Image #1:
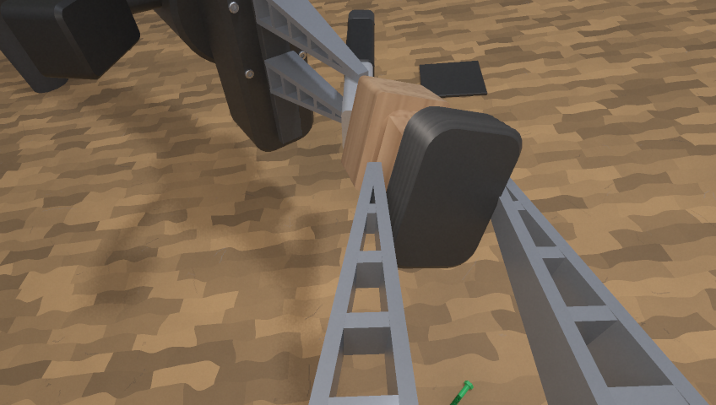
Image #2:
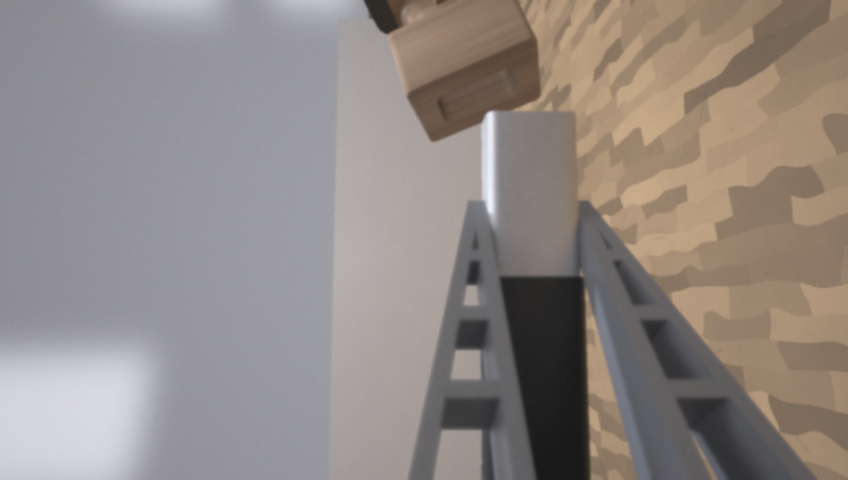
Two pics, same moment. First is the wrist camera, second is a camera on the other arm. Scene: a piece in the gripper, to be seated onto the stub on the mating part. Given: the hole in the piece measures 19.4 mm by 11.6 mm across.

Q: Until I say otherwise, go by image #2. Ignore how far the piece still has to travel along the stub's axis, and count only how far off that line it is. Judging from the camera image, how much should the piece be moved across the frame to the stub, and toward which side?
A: 11 mm toward the right
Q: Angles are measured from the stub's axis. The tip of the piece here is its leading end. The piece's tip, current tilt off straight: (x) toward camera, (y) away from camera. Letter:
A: x
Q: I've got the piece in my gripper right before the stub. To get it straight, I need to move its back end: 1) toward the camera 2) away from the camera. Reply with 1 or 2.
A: 1
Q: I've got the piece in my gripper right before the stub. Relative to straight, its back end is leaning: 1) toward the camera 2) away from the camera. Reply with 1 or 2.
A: 2
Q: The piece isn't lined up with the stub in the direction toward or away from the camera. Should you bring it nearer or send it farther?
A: Nearer
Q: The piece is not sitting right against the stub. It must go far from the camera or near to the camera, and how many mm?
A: Near to the camera, by 7 mm.
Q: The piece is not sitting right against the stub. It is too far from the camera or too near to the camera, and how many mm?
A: Too far from the camera, by 7 mm.
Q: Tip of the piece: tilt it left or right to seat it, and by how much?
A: Left by 18°
